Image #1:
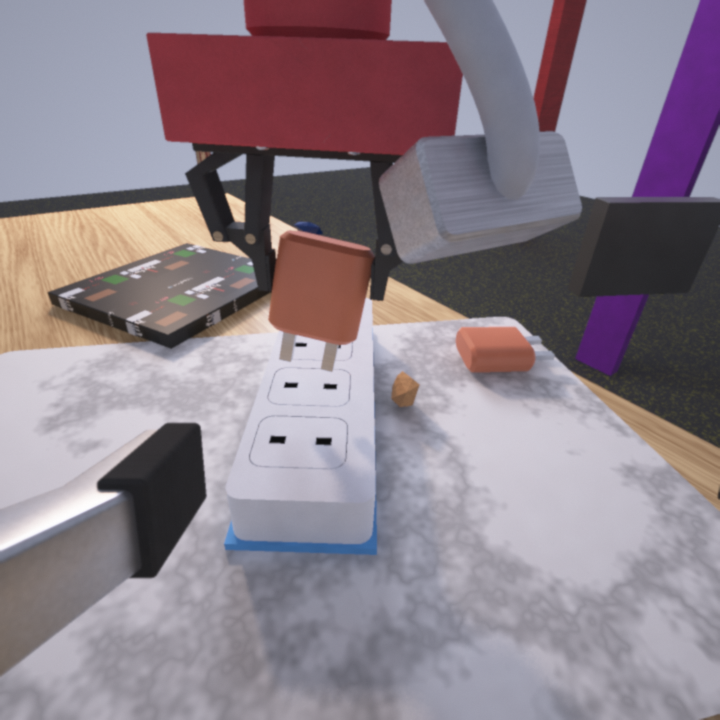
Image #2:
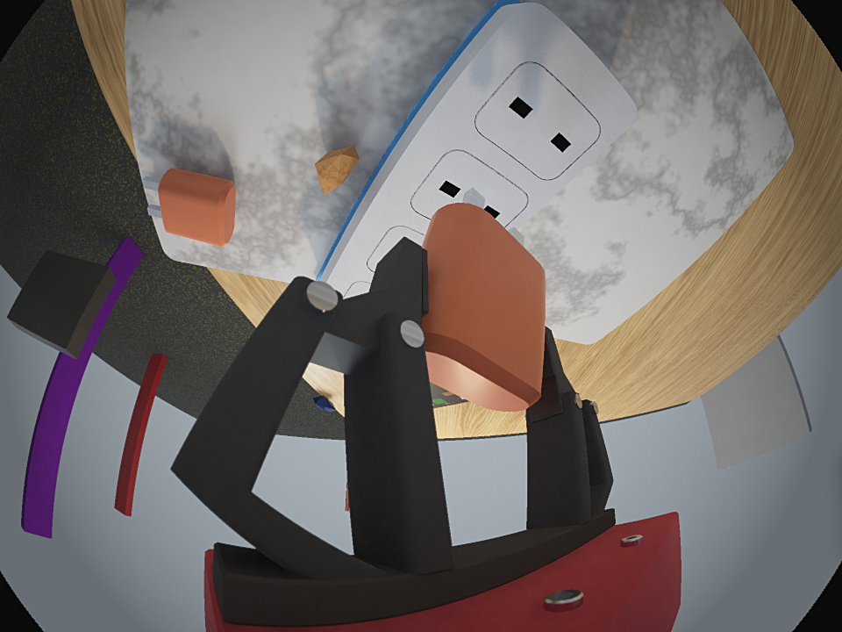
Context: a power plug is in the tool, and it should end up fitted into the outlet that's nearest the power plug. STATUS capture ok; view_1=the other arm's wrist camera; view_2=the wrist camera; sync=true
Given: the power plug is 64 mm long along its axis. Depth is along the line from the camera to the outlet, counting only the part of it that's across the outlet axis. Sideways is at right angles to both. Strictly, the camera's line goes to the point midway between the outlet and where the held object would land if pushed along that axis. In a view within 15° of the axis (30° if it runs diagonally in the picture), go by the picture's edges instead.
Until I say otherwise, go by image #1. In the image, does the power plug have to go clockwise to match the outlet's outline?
No.
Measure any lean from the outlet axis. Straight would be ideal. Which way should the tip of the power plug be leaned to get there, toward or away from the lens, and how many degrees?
Away from the lens, 9°
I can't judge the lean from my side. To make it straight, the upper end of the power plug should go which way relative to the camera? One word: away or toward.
toward
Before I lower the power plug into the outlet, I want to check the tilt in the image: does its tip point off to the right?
No
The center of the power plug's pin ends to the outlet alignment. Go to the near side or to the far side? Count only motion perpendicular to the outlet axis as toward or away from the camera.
far side
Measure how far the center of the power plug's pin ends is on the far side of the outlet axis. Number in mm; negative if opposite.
-9.8
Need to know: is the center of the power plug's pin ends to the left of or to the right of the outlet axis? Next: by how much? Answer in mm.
left, 1.9 mm
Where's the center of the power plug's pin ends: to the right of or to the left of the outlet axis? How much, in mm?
left, 1.9 mm
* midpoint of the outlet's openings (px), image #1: (310, 385)
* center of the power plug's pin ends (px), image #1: (306, 365)
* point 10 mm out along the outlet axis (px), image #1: (310, 371)
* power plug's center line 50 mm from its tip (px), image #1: (323, 270)
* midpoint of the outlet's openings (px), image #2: (470, 201)
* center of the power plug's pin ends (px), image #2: (496, 214)
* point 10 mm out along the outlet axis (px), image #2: (474, 215)
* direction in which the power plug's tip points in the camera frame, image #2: [0.25, -0.83, 0.50]
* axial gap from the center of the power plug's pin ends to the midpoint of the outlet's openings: 20.5 mm
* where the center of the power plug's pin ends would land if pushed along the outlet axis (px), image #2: (486, 186)
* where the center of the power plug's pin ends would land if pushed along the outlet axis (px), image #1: (307, 396)
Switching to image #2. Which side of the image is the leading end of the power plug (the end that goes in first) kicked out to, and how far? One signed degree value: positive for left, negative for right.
-14°
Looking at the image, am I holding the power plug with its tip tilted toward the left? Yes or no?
No
